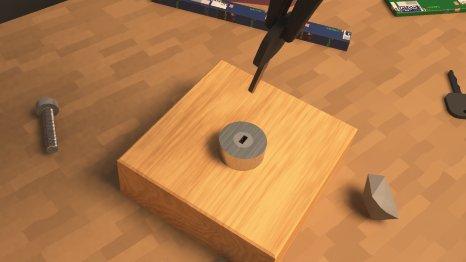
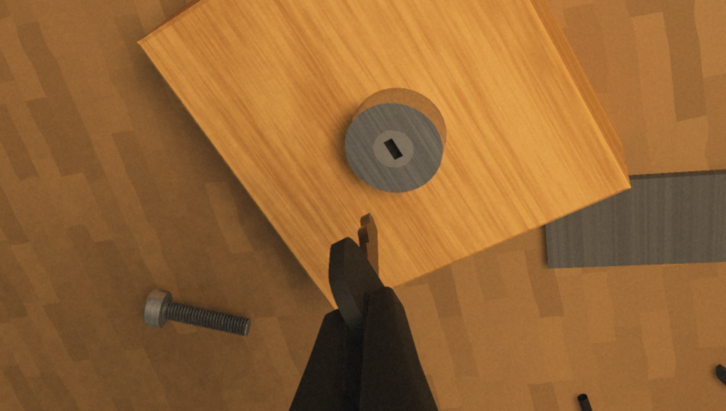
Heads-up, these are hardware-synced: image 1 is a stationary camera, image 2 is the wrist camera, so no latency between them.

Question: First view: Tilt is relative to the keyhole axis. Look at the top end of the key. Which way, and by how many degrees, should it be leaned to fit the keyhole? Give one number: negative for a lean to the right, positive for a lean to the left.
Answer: +9.2°

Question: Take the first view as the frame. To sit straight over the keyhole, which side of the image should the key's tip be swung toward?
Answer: Right

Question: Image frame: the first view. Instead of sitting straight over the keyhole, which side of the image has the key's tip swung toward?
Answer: Left

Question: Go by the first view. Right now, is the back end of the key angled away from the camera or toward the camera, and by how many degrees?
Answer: Toward the camera, 5.9 degrees

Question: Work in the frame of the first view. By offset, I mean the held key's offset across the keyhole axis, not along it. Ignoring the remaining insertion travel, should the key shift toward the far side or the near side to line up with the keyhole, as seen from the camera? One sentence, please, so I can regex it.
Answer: It should shift toward the near side.

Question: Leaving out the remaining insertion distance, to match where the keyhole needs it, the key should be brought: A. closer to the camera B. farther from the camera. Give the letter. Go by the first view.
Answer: A

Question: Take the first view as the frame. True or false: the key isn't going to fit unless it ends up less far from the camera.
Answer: True
